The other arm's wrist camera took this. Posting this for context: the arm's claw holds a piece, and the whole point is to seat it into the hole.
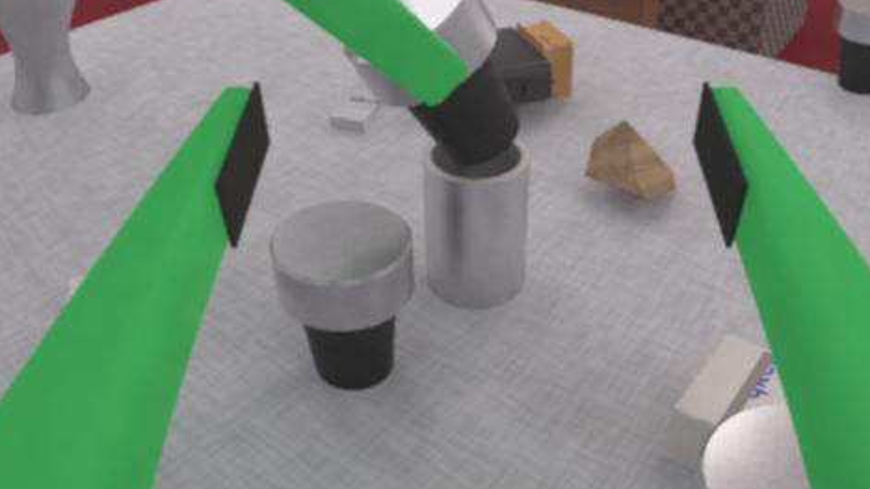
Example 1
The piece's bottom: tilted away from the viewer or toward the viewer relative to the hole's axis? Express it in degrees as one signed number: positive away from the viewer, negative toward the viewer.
11
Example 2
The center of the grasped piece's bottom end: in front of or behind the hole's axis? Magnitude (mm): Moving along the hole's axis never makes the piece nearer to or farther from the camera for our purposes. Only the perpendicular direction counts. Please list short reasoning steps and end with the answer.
Bottom at [483, 136], hole at [476, 154]
Gap along the axis ≈ 11.2 mm
Pushed straight in, it lands at [483, 170]
Its miss has a component of 15.5 px toward the viewer
Scale that way ≈ 1.75 px/mm
Offset = 15.5 / 1.75 = 8.9 mm
Answer: 8.9 mm in front
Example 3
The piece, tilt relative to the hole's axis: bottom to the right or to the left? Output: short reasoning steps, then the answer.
Bottom at [483, 136]
10 mm back along its center line: [467, 111]
If it were straight, that would be at [483, 105]
The difference has a component of 16.2 px to the left
At about 3.62 px/mm, that's 16.2 / 3.62 = 4.5 mm
Its top leans asin(4.5 / 10) = 27° that way, so its bottom points to the right
Answer: Right
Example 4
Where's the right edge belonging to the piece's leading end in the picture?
[519, 122]
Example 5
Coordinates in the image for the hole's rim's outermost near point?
[475, 179]
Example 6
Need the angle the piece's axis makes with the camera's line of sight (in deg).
55
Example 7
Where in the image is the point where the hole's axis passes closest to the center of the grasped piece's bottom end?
[476, 121]
